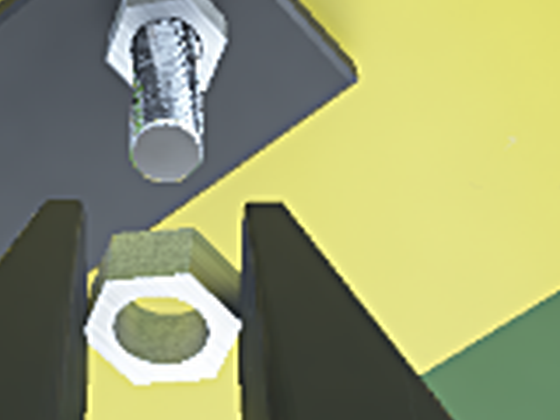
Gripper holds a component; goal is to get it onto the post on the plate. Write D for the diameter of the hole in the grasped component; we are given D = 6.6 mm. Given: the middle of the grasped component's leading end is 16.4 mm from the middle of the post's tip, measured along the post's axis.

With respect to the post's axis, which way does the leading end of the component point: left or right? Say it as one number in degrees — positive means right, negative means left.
+4
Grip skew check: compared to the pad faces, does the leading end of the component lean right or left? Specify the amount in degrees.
right, 4°
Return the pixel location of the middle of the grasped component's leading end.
(166, 279)
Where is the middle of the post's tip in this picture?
(166, 152)
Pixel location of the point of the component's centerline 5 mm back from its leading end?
(161, 329)
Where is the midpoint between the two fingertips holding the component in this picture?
(163, 281)
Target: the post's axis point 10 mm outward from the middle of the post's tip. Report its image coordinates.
(166, 221)
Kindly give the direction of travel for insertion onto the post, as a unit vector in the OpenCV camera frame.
[0.04, -0.50, 0.86]
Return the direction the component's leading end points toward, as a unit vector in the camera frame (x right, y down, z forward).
[0.11, -0.60, 0.79]
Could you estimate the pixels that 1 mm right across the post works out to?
12.5
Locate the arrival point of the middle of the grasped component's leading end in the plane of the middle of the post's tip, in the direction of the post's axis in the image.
(166, 160)
